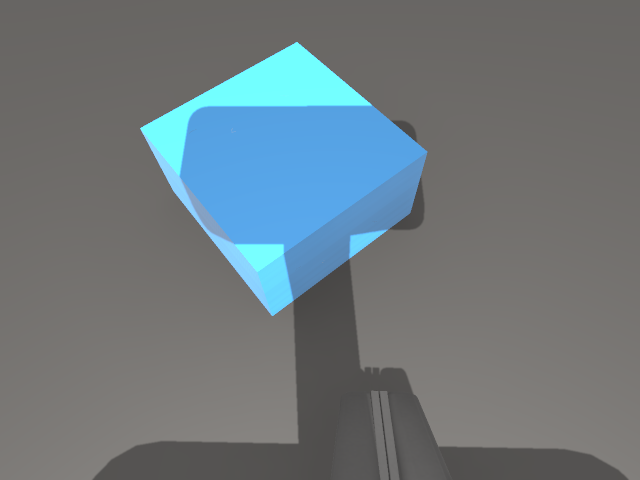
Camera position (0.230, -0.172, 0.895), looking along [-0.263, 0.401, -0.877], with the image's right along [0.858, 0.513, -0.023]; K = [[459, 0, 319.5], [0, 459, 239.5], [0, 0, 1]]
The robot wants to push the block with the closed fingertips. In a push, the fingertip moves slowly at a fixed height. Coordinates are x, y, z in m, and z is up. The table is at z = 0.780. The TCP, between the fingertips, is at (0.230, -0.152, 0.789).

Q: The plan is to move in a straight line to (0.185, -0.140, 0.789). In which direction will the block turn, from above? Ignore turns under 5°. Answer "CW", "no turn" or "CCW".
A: CW

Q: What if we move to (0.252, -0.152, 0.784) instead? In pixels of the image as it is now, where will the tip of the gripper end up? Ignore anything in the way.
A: (467, 456)
